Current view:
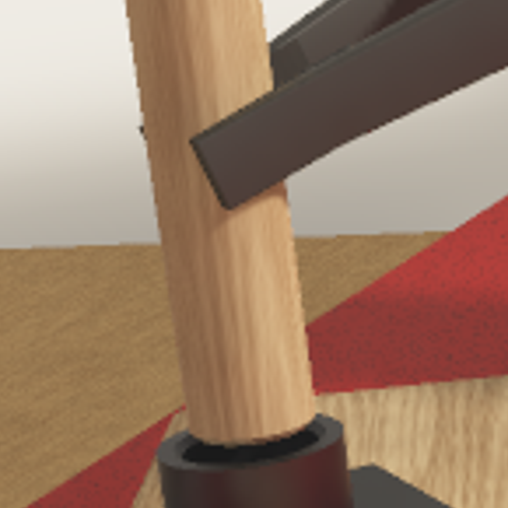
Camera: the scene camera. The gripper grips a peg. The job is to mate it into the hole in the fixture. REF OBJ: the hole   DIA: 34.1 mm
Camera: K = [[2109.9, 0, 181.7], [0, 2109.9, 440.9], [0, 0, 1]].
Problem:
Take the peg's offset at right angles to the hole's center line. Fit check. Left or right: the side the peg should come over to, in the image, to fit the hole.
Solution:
Left
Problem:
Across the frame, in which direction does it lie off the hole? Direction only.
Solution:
right
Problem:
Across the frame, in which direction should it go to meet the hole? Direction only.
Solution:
left
